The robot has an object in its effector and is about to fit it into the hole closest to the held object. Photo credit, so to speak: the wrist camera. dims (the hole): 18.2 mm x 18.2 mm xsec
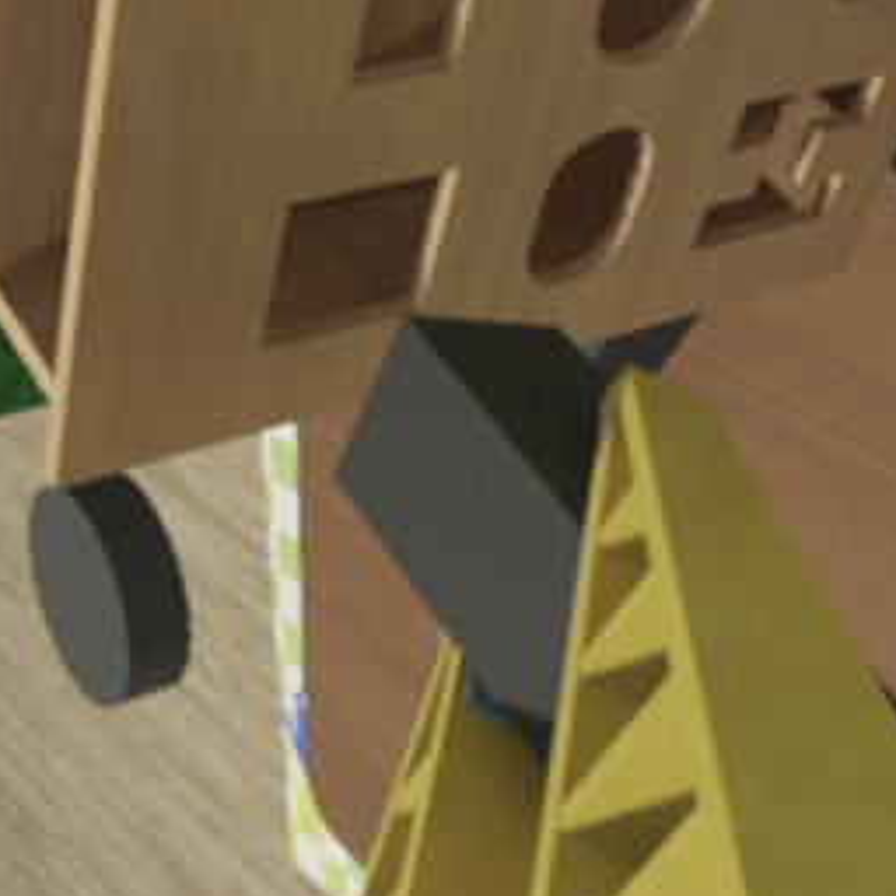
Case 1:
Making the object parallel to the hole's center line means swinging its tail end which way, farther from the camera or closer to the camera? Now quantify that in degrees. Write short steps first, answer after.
If it were straight, the object would be seen about 57° from end-on
It's seen about 49° from end-on
Its tail end leans 57 - 49 = 8° closer to the camera, so its tip points farther from the camera
Answer: farther, 8°

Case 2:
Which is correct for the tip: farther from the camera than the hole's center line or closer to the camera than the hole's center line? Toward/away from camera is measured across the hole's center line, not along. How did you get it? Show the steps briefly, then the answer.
Tip at [446, 399], hole at [358, 261]
Gap along the axis ≈ 19.1 mm
Pushed straight in, it lands at [342, 266]
Its miss has a component of 5.6 px closer to the camera
Scale that way ≈ 6.47 px/mm
Offset = 5.6 / 6.47 = 0.9 mm
Answer: closer

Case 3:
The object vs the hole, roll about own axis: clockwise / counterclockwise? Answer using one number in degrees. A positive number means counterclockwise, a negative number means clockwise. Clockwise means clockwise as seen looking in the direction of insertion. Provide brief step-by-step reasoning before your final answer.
Across its tip, its midline runs from [411, 476] to [483, 320]
Matched to the hole, that would run from [433, 474] to [461, 321]
So it's rolled about 16° clockwise
Answer: -16

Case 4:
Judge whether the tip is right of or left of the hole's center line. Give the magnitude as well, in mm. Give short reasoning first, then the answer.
Tip at [446, 399], hole at [358, 261]
Gap along the axis ≈ 19.1 mm
Pushed straight in, it lands at [342, 266]
Its miss has a component of 15.7 px left
Scale that way ≈ 10.56 px/mm
Offset = 15.7 / 10.56 = 1.5 mm
Answer: left, 1.5 mm

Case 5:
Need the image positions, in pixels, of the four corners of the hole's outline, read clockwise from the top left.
[288, 204], [457, 169], [419, 311], [258, 351]

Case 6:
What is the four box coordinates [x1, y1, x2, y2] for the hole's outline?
[258, 169, 457, 351]

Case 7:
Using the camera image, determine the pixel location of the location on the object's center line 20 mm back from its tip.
[559, 538]

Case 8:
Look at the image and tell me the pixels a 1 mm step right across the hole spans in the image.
10.5

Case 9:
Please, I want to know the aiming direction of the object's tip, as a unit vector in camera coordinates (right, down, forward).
[-0.53, -0.57, 0.63]

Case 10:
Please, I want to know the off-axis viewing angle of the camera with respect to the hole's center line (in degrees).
52°

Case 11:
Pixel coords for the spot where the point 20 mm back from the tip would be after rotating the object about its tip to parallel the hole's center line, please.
[568, 555]

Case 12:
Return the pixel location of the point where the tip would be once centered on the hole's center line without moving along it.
[462, 393]
